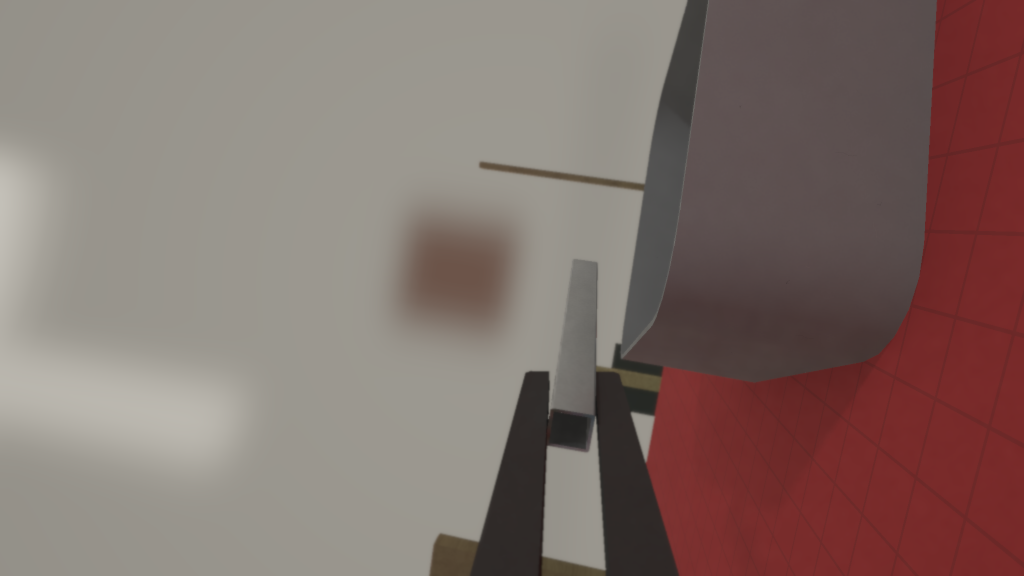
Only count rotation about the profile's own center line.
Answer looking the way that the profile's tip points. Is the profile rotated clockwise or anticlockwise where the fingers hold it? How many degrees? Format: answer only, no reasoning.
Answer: clockwise, 8.2 degrees
